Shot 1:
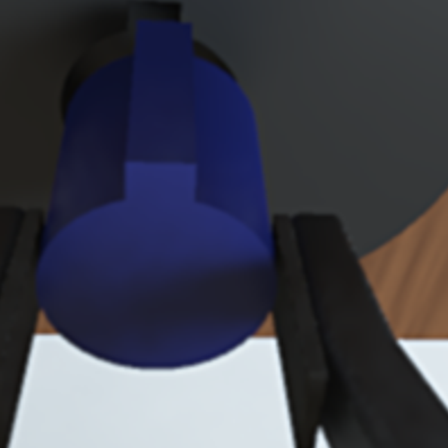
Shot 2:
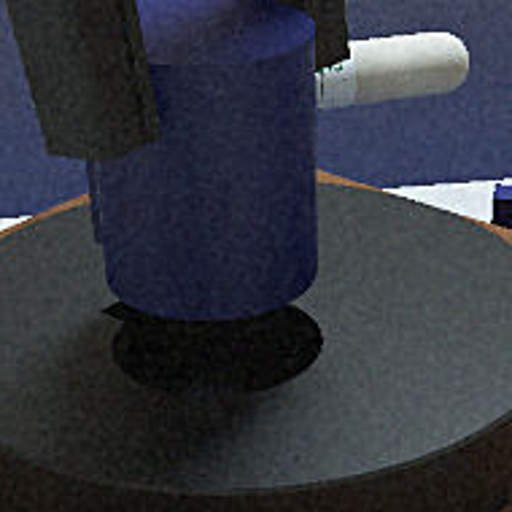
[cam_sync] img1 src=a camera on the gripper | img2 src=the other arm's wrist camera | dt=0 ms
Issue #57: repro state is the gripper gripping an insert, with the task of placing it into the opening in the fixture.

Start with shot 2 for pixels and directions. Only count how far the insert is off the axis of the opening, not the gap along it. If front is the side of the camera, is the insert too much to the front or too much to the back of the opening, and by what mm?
Too much to the back, 3 mm.
